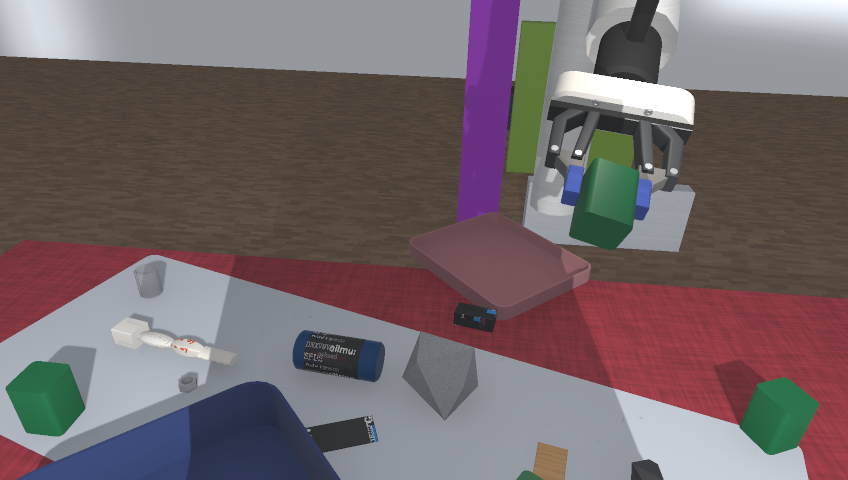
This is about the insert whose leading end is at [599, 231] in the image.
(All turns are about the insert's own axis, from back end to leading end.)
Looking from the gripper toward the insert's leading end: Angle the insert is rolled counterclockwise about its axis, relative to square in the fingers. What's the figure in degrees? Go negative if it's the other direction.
10.1
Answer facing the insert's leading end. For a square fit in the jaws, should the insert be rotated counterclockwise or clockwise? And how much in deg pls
Counterclockwise, 10.1°
